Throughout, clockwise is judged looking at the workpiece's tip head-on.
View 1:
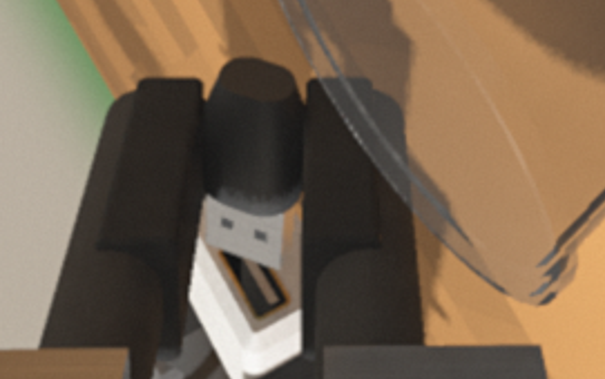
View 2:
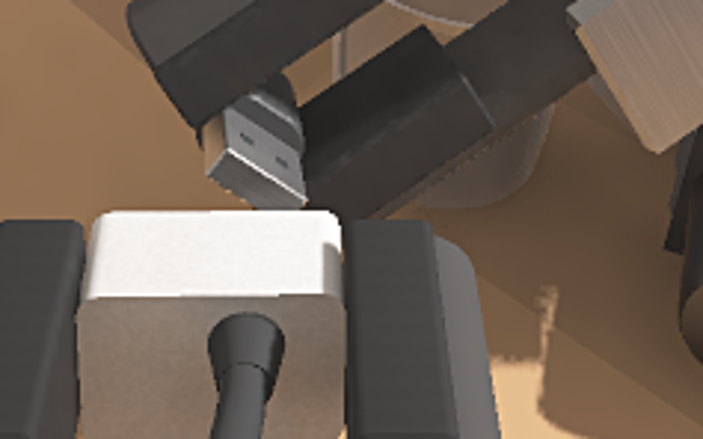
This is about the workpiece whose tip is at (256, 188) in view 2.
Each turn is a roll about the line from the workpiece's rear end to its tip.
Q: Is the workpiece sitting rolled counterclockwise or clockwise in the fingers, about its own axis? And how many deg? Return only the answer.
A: Counterclockwise, 21°

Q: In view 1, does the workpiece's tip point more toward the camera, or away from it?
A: Away
